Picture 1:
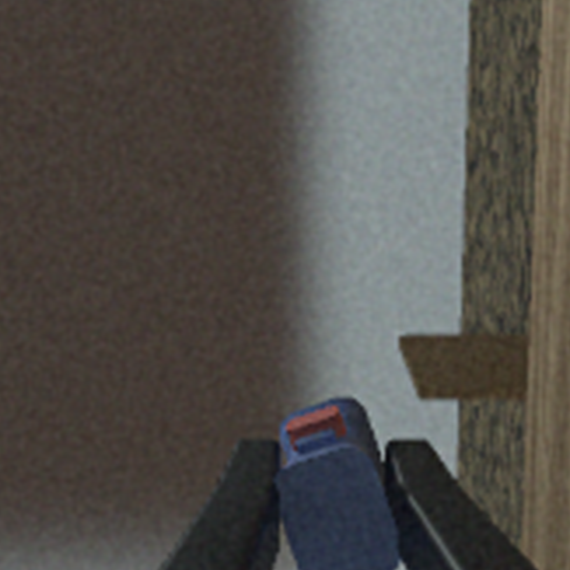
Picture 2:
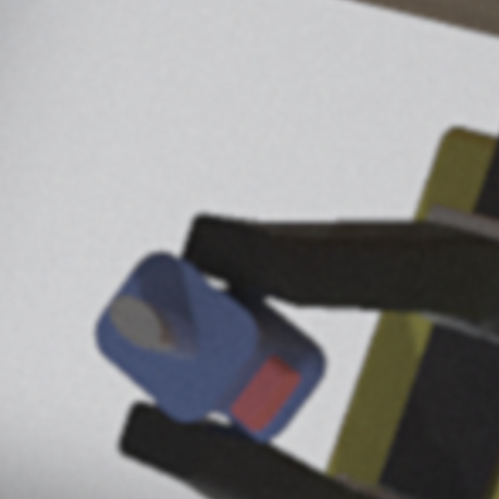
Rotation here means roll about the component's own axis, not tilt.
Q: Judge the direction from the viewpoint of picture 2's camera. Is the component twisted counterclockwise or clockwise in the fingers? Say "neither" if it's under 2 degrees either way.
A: clockwise
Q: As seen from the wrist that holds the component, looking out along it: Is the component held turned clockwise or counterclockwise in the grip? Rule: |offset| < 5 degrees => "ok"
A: counterclockwise
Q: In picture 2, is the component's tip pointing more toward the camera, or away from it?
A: toward
